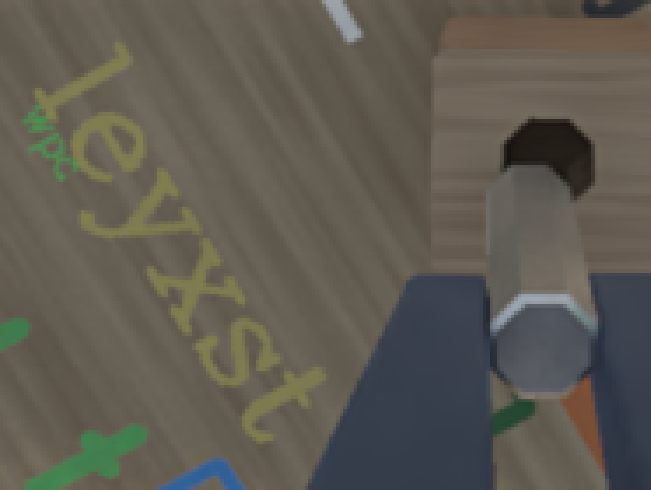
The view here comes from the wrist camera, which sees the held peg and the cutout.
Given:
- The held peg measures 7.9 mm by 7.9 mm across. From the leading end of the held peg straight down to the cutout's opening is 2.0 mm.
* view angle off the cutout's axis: 18 degrees
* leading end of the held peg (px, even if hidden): (528, 202)
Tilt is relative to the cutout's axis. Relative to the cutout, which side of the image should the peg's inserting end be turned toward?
Right
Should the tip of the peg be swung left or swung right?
It should be swung right.
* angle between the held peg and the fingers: 2 degrees
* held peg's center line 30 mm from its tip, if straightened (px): (522, 336)
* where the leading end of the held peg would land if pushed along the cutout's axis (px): (528, 195)
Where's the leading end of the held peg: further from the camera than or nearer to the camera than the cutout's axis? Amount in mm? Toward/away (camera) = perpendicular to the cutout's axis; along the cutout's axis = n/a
further, 3 mm
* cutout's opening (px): (548, 163)
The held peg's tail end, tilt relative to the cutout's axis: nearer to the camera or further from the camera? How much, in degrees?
nearer, 2 degrees
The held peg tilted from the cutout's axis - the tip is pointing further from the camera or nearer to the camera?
further
